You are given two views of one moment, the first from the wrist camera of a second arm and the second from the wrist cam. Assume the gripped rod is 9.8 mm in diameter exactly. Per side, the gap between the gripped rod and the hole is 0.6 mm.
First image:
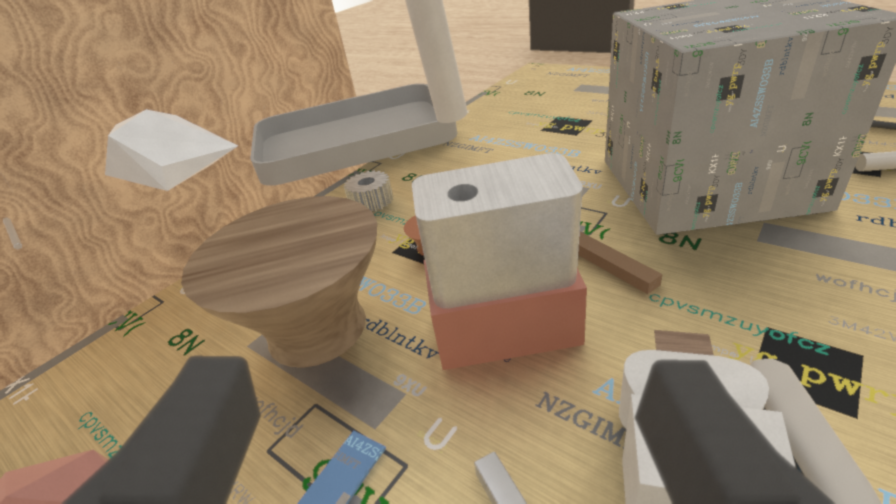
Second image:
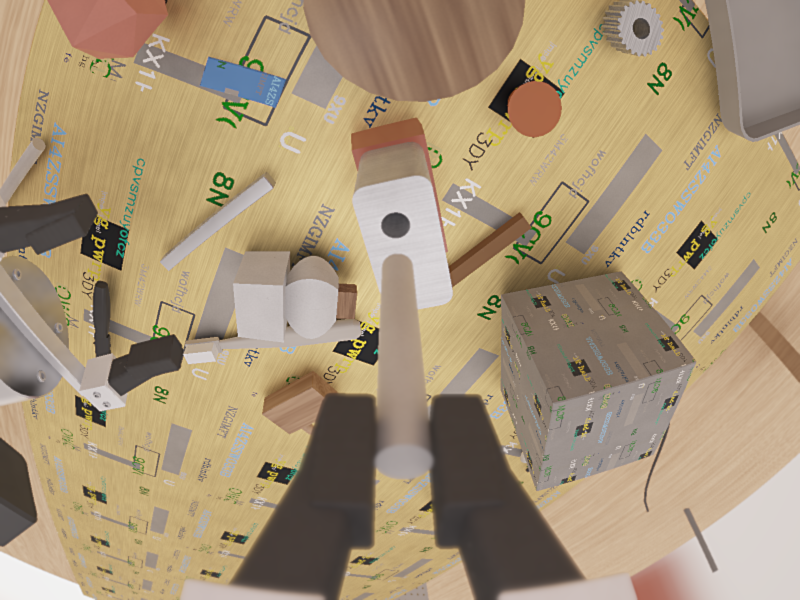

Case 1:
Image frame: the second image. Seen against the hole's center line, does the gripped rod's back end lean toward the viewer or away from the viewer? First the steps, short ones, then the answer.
Tip at [397, 267]
50 mm back along its center line: [401, 373]
If it were straight, that would be at [401, 391]
The difference has a component of 16.7 px toward the viewer
At about 3.1 px/mm, that's 16.7 / 3.1 = 5.4 mm
Its back end leans asin(5.4 / 50) = 6° that way, so its tip points away from the viewer
So: Toward
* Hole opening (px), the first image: [462, 192]
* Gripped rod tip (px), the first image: [452, 115]
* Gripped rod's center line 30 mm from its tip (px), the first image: [427, 14]
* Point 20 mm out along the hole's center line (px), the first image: [456, 141]
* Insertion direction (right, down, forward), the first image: [0.13, 0.75, 0.65]
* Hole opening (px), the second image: [395, 225]
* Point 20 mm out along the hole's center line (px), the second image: [396, 253]
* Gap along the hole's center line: 29.0 mm
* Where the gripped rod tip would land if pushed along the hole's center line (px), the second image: [396, 225]
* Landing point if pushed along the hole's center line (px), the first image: [462, 192]

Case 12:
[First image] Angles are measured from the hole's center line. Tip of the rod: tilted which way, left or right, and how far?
6° to the right
